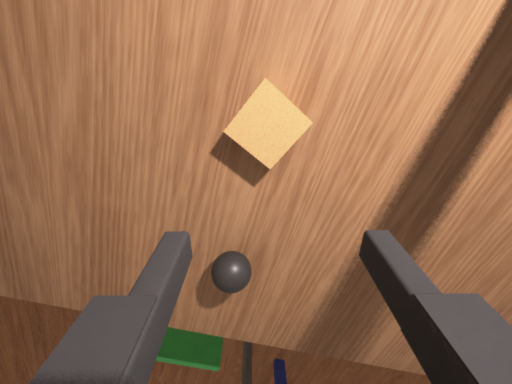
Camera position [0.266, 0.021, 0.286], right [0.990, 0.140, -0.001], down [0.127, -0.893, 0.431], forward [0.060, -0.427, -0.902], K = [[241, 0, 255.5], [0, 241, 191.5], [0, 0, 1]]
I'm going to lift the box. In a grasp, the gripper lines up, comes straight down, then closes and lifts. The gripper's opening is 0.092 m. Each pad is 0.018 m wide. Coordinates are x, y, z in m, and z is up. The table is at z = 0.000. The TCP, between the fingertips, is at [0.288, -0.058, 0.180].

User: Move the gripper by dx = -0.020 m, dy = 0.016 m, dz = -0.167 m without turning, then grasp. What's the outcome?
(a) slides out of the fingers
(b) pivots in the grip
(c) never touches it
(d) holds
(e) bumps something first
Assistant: e
